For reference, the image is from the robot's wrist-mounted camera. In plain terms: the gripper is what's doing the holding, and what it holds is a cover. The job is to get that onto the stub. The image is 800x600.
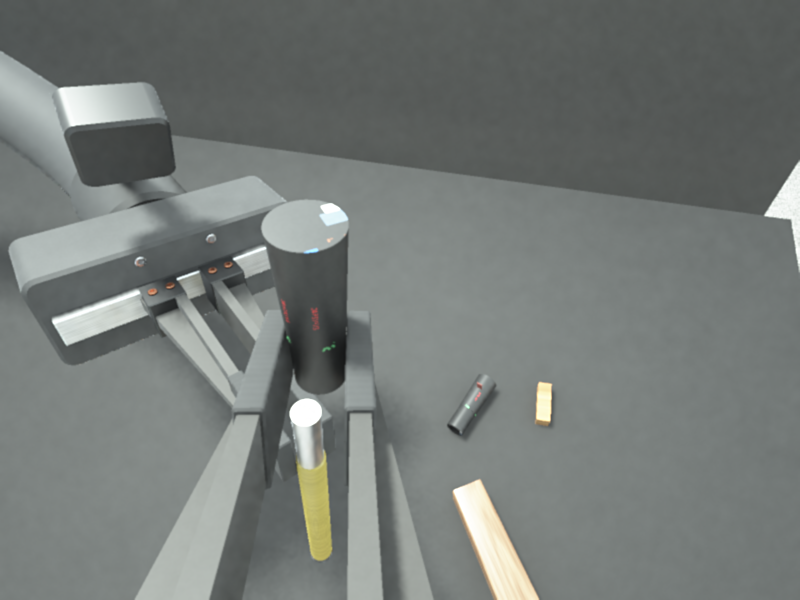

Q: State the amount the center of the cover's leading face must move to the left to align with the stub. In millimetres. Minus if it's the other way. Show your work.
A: Leading end at [321, 372], stub at [305, 412]
Gap along the axis ≈ 23.4 mm
Pushed straight on, it lands at [324, 415]
Its miss has a component of 17.9 px to the right
Scale that way ≈ 3.21 px/mm
Offset = 17.9 / 3.21 = 5.6 mm
Answer: 5.6

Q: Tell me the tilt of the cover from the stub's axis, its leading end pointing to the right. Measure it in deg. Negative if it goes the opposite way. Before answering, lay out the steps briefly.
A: Leading end at [321, 372]
50 mm back along its center line: [306, 233]
If it were straight, that would be at [312, 233]
The difference has a component of 5.9 px to the left
At about 4.86 px/mm, that's 5.9 / 4.86 = 1.2 mm
Its back end leans asin(1.2 / 50) = 1° that way, so its leading end points to the right
Answer: 1

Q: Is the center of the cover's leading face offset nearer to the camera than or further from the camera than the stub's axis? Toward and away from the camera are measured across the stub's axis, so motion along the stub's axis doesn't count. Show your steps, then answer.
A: Leading end at [321, 372], stub at [305, 412]
Gap along the axis ≈ 23.4 mm
Pushed straight on, it lands at [324, 415]
Its miss has a component of 5.8 px nearer to the camera
Scale that way ≈ 2.76 px/mm
Offset = 5.8 / 2.76 = 2.1 mm
Answer: Nearer
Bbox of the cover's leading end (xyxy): [294, 352, 347, 395]
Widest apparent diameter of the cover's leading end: 53 px
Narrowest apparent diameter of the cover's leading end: 43 px
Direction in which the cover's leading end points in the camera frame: [-0.06, 0.69, 0.72]
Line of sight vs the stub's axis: 31°
